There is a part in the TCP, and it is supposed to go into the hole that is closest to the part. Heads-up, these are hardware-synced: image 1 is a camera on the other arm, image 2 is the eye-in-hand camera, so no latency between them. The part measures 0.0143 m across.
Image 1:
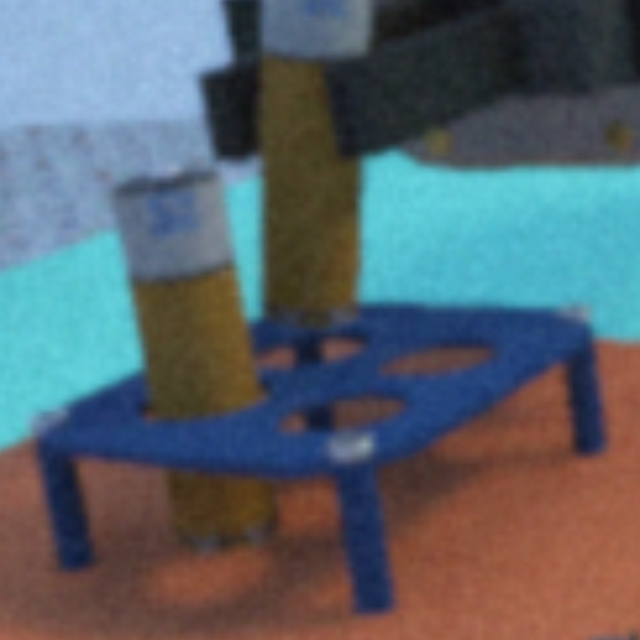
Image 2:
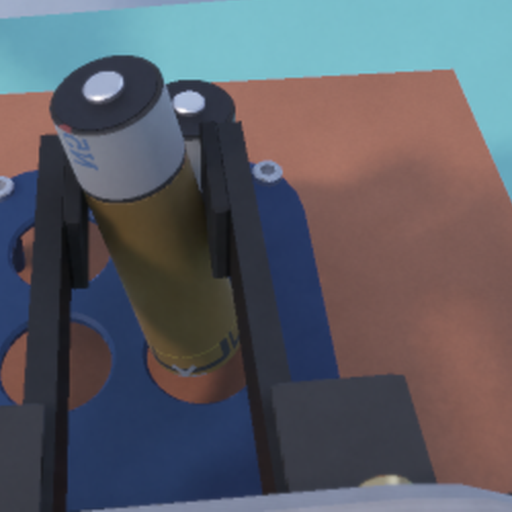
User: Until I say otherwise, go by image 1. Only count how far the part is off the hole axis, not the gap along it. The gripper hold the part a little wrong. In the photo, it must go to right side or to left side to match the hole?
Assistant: Left side
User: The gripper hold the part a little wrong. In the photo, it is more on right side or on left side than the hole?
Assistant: Right side
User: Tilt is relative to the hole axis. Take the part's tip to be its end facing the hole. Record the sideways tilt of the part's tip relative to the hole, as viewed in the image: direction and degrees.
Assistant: Left, 10°
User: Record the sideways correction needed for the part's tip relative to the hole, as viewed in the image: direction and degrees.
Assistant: Right, 10°
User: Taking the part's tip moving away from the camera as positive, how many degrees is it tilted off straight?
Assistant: 7°
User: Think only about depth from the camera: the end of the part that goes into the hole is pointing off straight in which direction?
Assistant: Away from the camera
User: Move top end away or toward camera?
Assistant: away
